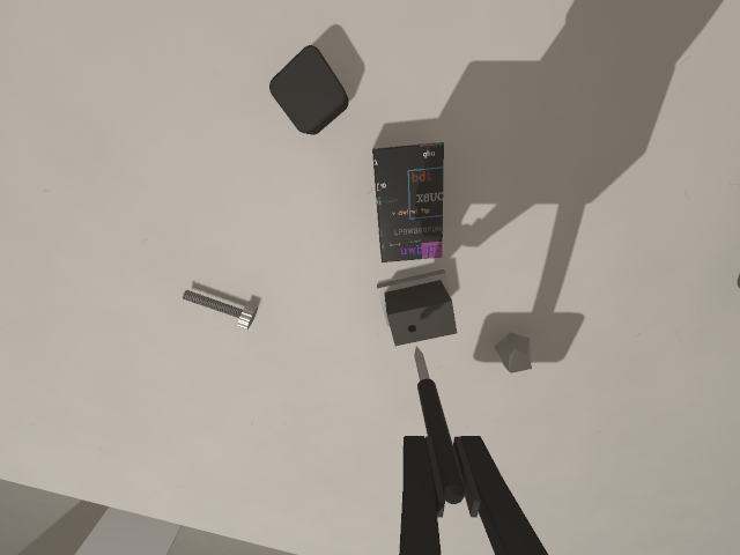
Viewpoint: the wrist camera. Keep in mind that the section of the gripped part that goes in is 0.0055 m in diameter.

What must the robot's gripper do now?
It's lined up and straight, so slide it straight in.
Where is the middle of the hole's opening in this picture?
(412, 328)
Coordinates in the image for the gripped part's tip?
(416, 346)
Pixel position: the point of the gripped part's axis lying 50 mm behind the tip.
(433, 415)
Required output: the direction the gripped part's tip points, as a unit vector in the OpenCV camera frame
[-0.01, -0.41, 0.91]
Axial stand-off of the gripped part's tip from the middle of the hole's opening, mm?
20 mm
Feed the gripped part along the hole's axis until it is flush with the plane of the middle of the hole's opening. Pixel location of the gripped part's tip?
(412, 328)
